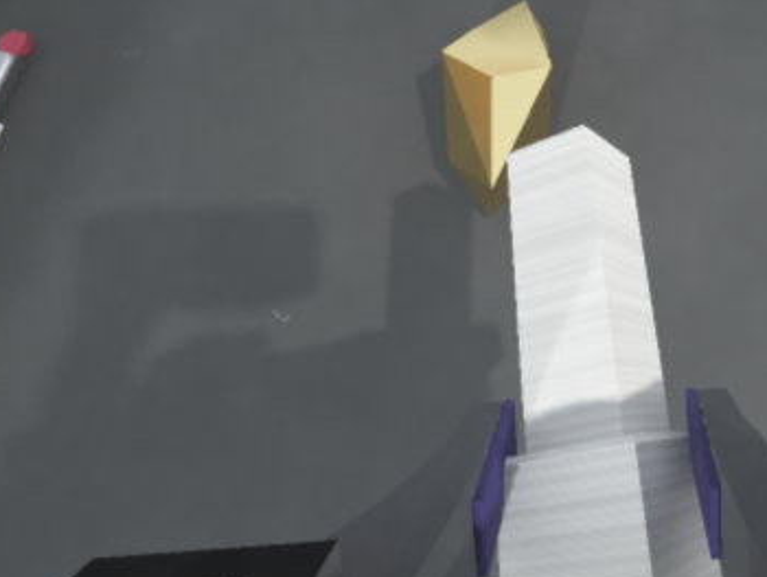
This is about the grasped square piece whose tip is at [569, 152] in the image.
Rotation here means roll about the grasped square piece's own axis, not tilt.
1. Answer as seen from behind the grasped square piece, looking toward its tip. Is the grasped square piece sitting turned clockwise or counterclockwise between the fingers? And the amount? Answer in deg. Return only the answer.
counterclockwise, 28°
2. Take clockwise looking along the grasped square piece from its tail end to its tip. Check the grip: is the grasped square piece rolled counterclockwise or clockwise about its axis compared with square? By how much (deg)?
counterclockwise, 28°
